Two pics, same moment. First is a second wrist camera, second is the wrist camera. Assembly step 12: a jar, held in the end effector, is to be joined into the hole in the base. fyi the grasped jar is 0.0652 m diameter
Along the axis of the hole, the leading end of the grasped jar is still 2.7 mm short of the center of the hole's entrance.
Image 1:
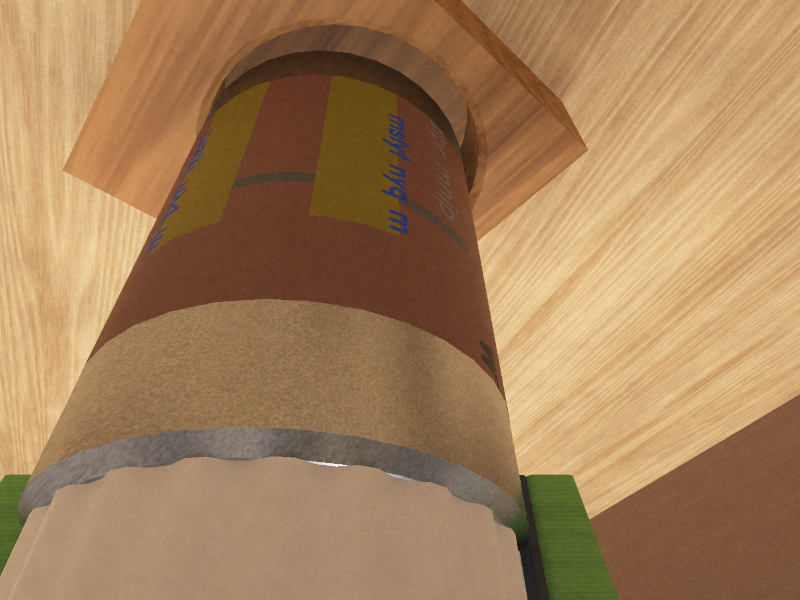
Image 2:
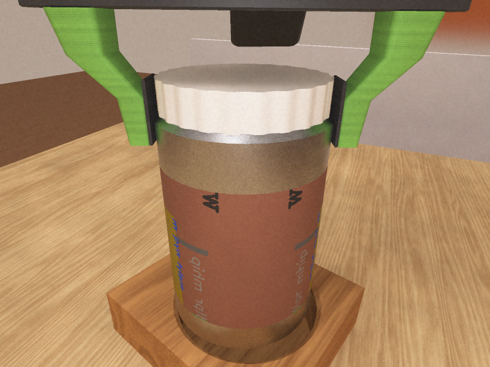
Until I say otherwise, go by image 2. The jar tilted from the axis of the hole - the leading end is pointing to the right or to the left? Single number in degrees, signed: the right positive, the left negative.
1
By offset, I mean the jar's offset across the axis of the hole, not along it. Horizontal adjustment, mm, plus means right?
2.5 mm
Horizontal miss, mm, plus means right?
-2.5 mm
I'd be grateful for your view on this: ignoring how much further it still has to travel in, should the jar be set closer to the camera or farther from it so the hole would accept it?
farther
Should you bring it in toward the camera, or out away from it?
Out away from it
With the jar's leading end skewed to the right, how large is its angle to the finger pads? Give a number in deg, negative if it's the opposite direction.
0
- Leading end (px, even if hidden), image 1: (334, 179)
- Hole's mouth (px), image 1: (344, 171)
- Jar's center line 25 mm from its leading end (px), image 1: (326, 242)
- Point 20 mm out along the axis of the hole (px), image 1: (341, 218)
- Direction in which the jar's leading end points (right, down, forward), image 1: [-0.02, -0.72, 0.69]
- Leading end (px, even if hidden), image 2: (242, 292)
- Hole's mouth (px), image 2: (247, 295)
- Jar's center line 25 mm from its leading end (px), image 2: (242, 252)
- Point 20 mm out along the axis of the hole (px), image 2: (248, 264)
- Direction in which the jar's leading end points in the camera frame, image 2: [-0.01, 0.89, 0.46]
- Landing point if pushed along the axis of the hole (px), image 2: (242, 296)
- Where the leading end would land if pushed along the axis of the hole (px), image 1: (334, 173)
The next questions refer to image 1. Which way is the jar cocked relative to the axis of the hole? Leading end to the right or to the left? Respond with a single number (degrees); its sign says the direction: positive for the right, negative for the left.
1
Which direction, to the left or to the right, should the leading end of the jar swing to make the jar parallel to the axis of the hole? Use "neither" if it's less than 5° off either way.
neither
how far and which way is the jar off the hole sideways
2.5 mm left
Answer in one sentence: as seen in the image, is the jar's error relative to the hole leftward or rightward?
Its error is leftward.
